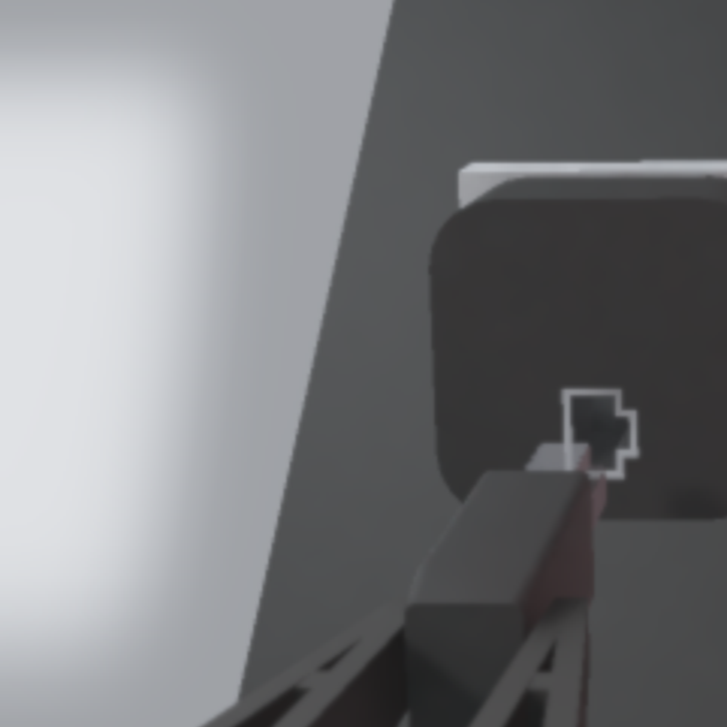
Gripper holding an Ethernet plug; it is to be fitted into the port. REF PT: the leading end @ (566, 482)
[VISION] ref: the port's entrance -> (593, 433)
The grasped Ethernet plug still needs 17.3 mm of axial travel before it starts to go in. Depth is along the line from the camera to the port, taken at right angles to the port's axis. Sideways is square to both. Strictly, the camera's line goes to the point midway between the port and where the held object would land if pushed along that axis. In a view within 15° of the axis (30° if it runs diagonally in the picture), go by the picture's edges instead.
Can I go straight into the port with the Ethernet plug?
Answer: Yes. It's lined up and straight, so slide it straight in.
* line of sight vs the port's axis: 25 degrees
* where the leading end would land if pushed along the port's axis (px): (593, 433)
